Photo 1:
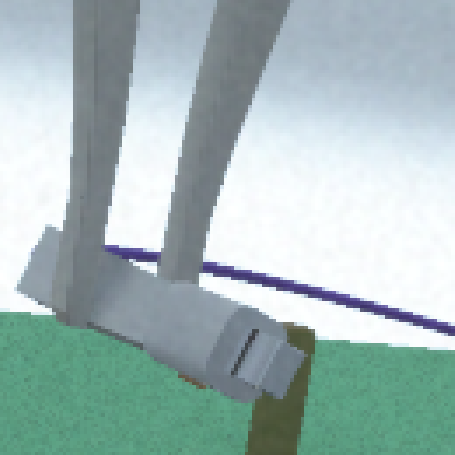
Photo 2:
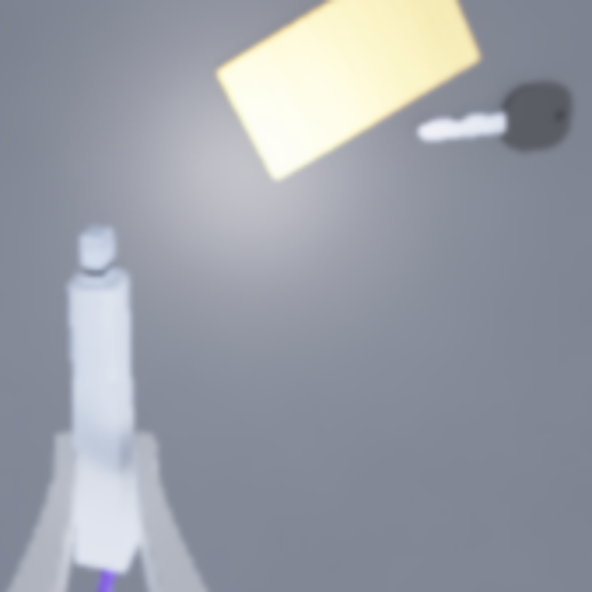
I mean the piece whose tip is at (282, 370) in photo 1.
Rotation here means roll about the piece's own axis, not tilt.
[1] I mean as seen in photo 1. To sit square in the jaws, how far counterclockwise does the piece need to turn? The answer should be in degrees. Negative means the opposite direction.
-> +18
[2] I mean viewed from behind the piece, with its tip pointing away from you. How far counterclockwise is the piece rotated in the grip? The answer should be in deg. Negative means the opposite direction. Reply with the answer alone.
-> +18
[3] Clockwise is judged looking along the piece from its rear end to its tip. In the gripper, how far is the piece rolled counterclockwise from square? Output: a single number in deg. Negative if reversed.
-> +18
